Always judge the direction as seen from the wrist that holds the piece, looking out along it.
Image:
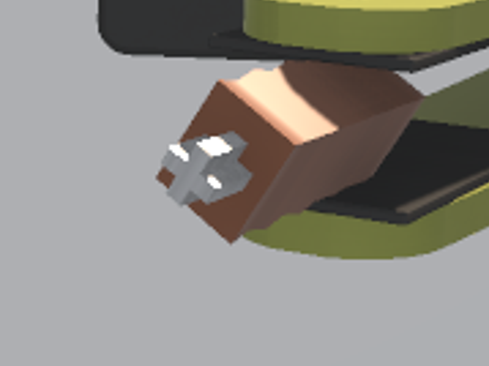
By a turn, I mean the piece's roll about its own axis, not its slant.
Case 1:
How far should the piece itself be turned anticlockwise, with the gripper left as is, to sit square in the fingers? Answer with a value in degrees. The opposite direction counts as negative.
-32

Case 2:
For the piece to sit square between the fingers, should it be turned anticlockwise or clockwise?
Clockwise

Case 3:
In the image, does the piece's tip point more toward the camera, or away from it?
Toward
